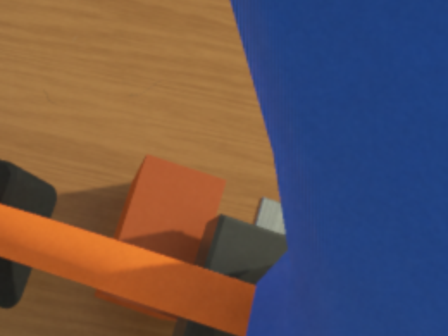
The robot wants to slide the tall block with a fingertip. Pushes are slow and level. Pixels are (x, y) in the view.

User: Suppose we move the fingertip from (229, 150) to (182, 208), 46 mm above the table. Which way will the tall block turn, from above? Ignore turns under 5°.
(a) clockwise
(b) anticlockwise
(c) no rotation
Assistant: c

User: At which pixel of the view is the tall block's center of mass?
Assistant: (154, 243)
